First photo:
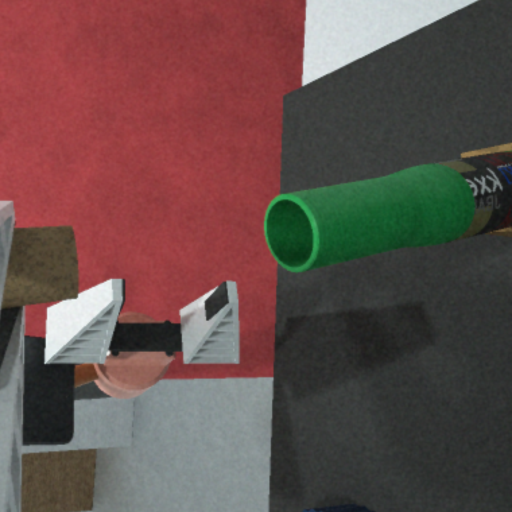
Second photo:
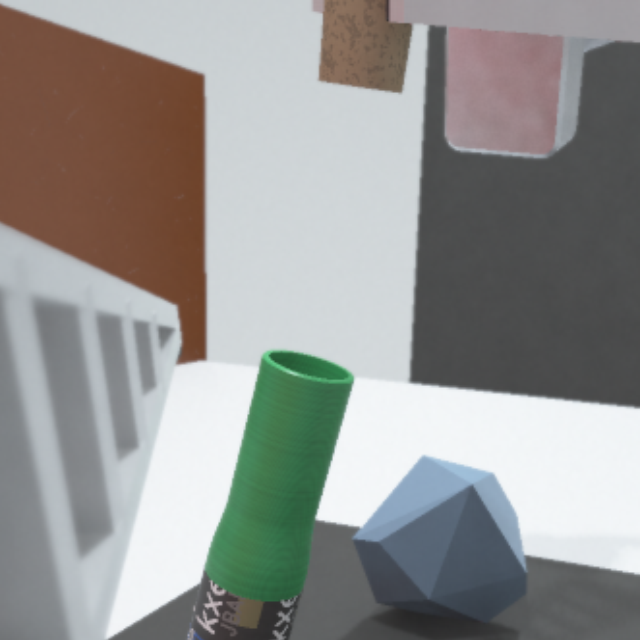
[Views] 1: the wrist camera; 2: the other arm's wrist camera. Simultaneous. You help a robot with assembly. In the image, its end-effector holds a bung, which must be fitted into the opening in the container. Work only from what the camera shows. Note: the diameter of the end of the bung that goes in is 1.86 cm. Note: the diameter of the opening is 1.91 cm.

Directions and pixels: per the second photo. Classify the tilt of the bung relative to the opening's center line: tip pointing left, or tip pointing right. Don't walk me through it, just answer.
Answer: right

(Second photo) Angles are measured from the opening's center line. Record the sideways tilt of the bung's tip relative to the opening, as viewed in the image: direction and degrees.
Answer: Right, 8°
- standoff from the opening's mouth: 60.7 mm
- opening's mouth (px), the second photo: (309, 365)

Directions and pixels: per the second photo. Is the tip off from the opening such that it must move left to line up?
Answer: no
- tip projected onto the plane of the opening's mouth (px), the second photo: (291, 361)
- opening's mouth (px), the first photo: (288, 233)
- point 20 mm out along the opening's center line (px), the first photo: (226, 246)
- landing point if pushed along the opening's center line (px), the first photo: (280, 221)
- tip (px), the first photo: (73, 261)
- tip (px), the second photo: (360, 87)
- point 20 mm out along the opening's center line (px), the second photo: (330, 281)
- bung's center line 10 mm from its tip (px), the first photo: (31, 265)
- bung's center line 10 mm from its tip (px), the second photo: (366, 34)

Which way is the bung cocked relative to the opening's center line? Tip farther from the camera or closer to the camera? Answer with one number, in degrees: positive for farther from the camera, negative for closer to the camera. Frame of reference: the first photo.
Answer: -7

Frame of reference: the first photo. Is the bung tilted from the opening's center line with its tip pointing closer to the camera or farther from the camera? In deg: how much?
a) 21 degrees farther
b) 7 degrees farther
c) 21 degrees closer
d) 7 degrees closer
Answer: d
